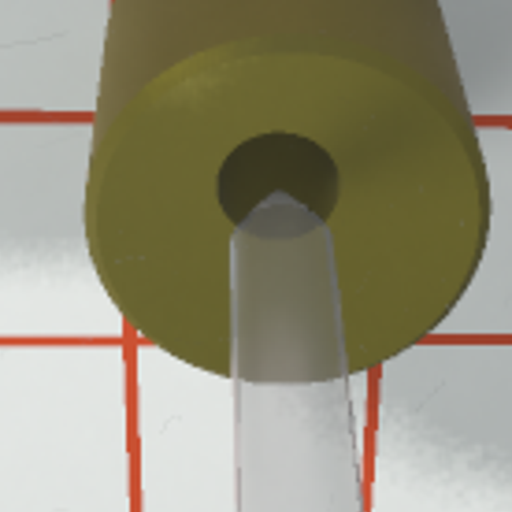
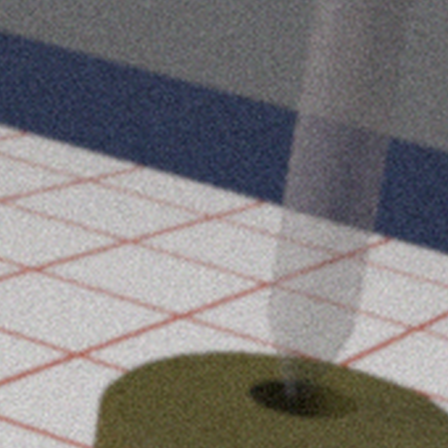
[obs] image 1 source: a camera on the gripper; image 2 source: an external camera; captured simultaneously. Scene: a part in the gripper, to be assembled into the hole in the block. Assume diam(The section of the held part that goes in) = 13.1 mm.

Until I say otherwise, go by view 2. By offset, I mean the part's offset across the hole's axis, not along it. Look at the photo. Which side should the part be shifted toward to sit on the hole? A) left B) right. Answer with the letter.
B
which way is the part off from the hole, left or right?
left
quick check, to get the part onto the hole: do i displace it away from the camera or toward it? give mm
away from the camera, 1.4 mm
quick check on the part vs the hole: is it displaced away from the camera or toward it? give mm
toward the camera, 1.4 mm
